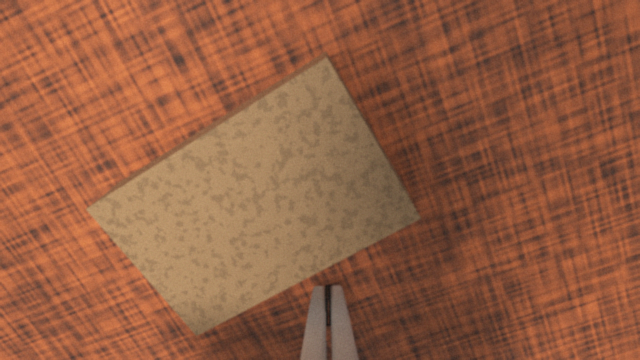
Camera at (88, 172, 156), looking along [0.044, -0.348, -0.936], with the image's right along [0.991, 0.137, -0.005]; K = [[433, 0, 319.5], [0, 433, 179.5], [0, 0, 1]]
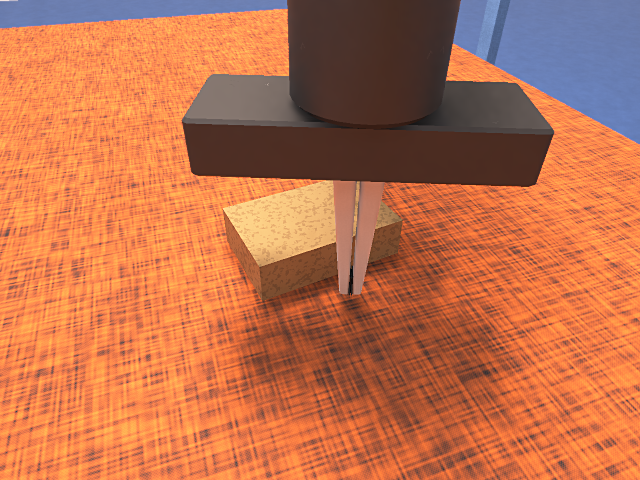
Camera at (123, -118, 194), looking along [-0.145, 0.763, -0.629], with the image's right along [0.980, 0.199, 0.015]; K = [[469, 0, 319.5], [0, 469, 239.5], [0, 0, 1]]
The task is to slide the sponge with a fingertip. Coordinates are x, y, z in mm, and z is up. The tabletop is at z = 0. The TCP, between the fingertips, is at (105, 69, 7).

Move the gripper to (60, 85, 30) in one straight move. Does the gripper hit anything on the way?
Yes
